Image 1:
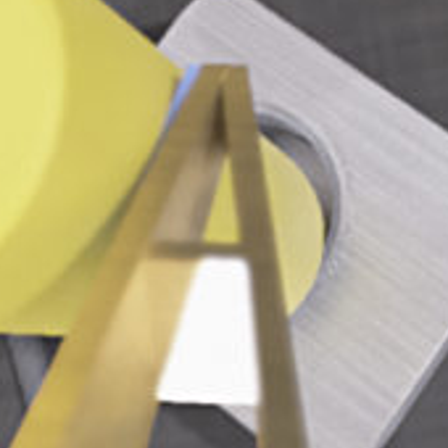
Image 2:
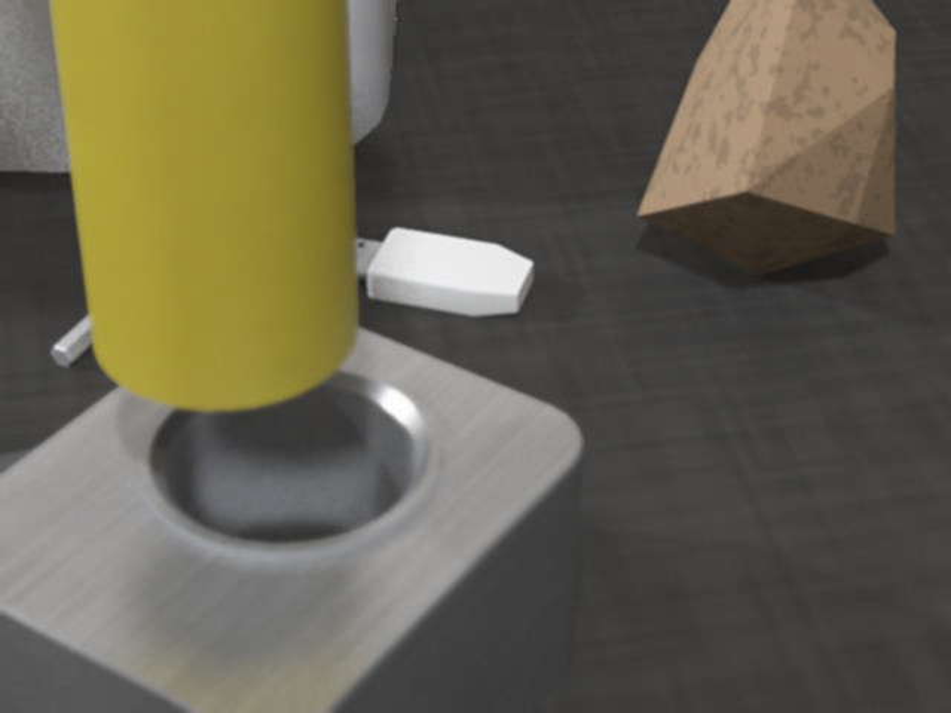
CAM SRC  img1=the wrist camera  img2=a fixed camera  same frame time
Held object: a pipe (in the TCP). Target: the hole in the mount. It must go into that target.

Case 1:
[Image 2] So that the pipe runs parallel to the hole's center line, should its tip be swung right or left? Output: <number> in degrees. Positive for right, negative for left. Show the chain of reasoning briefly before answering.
Tip at (226, 329)
30 mm back along its center line: (206, 68)
If it were straight, that would be at (206, 68)
The difference has a component of 0.0 px right
At about 10.8 px/mm, that's 0.0 / 10.8 = 0.0 mm
Its rear end leans asin(0.0 / 30) = 0° that way
=> 0

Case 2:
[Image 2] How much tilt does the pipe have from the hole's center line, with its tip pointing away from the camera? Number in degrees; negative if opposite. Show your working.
If it were straight, the pipe would be seen about 55° from end-on
It's seen about 55° from end-on
Its rear end leans 55 - 55 = 0°
=> 0

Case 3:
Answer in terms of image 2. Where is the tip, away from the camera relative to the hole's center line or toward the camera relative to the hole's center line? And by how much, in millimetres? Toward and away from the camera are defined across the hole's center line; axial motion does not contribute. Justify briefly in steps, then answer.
Tip at (226, 329), hole at (290, 449)
Gap along the axis ≈ 16.7 mm
Pushed straight in, it lands at (236, 456)
Its miss has a component of 2.6 px toward the camera
Scale that way ≈ 5.87 px/mm
Offset = 2.6 / 5.87 = 0.4 mm
=> Toward, 0.4 mm

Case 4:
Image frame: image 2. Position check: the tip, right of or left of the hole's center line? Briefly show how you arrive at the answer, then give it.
Tip at (226, 329), hole at (290, 449)
Gap along the axis ≈ 16.7 mm
Pushed straight in, it lands at (236, 456)
Its miss has a component of 54.1 px left
Scale that way ≈ 9.39 px/mm
Offset = 54.1 / 9.39 = 5.8 mm
=> Left
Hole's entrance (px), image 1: (237, 203)
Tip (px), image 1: (222, 235)
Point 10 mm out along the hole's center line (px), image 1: (224, 196)
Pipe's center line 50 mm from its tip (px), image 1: (133, 200)
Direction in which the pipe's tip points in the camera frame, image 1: [0.19, 0.26, 0.95]
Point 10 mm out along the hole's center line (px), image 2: (285, 375)
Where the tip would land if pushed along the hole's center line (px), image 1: (243, 243)
